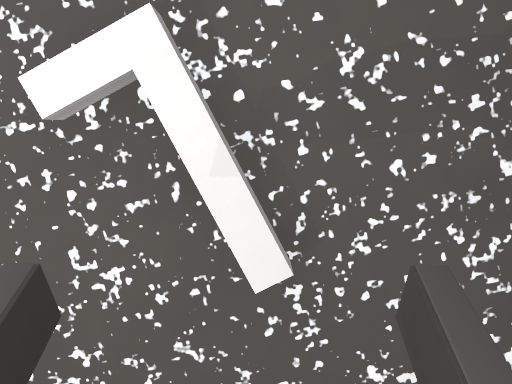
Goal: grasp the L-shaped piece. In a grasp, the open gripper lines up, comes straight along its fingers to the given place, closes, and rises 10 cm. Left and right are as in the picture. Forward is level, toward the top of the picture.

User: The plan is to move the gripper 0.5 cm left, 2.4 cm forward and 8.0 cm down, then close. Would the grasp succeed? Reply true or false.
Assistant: true

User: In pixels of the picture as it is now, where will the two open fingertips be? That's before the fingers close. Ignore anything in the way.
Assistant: (119, 181) and (338, 182)
